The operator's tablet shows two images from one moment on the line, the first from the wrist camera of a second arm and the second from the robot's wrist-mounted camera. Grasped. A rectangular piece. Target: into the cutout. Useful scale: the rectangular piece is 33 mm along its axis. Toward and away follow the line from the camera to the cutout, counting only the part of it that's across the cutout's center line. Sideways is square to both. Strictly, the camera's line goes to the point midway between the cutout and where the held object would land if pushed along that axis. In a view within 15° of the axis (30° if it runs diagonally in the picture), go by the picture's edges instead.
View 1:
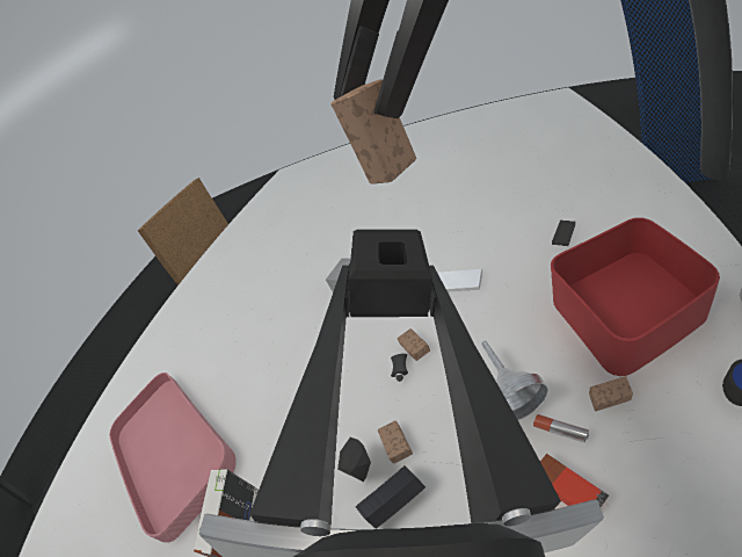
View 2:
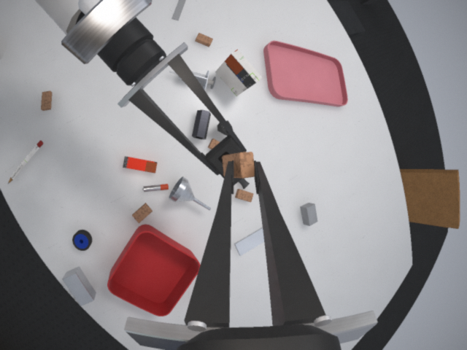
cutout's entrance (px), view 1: [392, 252]
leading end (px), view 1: [393, 171]
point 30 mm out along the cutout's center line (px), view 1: [394, 186]
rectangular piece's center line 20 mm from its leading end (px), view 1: [371, 122]
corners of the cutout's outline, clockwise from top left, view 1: [378, 241], [404, 242], [408, 264], [379, 264]
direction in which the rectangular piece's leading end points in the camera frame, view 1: [0.40, 0.74, 0.53]
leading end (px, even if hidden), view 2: [228, 166]
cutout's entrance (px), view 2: [228, 161]
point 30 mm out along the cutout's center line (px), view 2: [232, 169]
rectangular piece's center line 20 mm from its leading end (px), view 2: [239, 165]
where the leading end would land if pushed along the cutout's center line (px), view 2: [224, 155]
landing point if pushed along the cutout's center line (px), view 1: [391, 261]
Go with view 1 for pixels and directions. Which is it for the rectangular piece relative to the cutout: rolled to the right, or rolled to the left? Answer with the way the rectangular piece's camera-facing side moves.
left
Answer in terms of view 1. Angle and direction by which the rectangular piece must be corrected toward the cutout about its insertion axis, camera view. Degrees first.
39° counterclockwise
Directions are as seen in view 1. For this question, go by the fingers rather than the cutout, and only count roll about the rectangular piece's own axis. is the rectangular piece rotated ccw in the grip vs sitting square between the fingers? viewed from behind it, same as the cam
yes
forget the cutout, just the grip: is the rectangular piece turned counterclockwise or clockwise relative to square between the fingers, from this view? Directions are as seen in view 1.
counterclockwise
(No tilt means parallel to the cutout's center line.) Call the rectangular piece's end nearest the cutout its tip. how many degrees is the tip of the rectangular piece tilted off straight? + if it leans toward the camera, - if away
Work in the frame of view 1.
-3°
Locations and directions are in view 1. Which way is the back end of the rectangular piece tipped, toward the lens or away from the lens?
Toward the lens
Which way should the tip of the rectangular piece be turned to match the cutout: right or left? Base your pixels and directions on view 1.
Left
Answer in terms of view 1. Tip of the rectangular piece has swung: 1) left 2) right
2
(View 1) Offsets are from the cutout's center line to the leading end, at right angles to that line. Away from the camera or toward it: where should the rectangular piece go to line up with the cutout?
Away from it
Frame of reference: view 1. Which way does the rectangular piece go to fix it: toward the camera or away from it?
Away from the camera, 7.2 mm.
